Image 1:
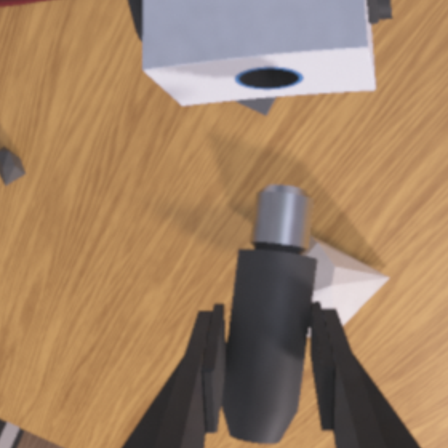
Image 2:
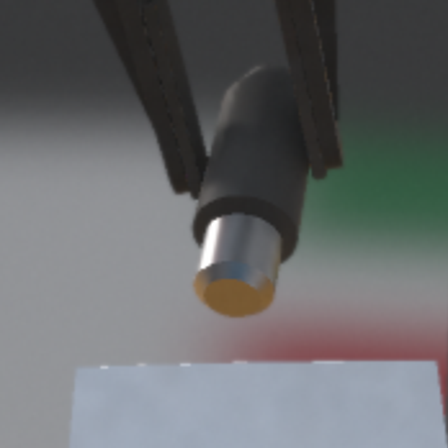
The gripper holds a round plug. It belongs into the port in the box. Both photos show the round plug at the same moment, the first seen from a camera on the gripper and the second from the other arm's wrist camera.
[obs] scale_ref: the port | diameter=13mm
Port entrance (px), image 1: (269, 78)
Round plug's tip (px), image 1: (285, 188)
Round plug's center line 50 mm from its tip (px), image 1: (256, 424)
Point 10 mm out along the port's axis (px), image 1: (270, 122)
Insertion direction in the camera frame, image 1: [-0.02, -1.00, -0.08]
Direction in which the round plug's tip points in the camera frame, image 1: [0.12, -0.99, -0.12]
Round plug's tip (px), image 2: (232, 298)
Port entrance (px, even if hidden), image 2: (251, 422)
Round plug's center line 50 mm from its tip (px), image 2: (272, 98)
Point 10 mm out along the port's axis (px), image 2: (250, 365)
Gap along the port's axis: 24.4 mm
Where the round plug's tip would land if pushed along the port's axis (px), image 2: (233, 429)
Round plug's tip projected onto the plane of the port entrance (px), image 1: (282, 80)
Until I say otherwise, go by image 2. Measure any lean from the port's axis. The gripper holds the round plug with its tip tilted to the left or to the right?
The tip is tilted to the left.
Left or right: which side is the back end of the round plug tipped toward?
Right
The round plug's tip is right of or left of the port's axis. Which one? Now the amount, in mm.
Left, 2.5 mm
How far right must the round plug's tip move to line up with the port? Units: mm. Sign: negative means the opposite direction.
+2.5
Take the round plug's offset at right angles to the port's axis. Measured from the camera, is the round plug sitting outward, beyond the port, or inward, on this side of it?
Outward
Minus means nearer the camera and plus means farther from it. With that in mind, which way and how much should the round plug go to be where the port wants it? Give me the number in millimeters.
-1.6 mm
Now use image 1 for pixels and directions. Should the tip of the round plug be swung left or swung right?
It should be swung left.
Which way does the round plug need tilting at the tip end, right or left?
Left
